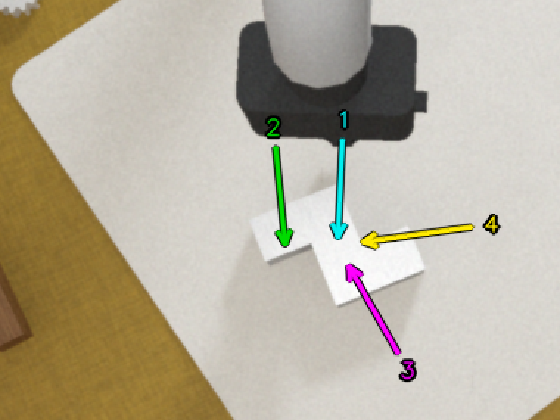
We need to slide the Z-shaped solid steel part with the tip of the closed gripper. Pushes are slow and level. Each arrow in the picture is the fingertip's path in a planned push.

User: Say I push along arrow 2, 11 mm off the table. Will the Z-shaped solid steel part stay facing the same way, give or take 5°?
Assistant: No.
